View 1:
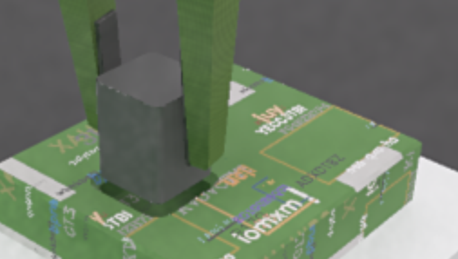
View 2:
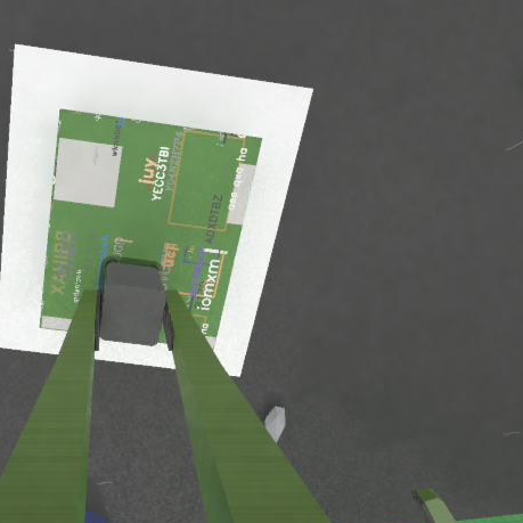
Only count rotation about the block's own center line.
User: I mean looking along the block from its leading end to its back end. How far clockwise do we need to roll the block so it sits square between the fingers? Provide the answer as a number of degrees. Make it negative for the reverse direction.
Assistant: 8
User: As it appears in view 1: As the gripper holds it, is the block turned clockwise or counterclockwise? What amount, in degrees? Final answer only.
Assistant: 8° clockwise
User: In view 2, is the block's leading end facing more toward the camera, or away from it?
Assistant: away
